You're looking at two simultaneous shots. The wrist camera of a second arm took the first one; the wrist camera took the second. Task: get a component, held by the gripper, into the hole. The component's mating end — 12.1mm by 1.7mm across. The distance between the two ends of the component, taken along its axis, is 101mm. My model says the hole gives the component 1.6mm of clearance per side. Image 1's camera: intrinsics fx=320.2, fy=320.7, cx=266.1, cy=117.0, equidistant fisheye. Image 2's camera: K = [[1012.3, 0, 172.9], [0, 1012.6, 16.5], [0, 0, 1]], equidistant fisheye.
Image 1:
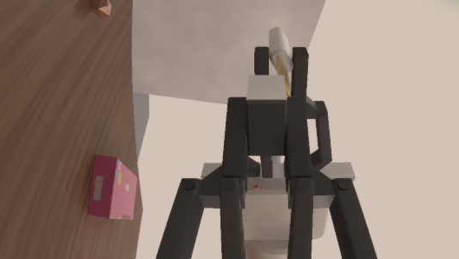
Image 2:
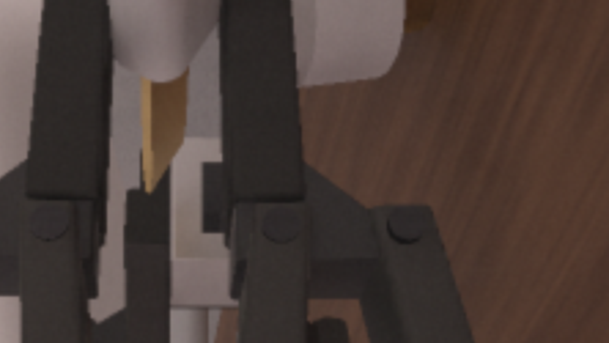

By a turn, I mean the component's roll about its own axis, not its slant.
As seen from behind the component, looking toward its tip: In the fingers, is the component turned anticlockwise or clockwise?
Clockwise
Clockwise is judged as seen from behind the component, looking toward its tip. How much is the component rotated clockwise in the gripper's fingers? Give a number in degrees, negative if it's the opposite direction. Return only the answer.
29.5
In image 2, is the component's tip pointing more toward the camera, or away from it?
Away
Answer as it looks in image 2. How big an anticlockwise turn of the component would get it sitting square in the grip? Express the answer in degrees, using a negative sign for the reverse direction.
29.5
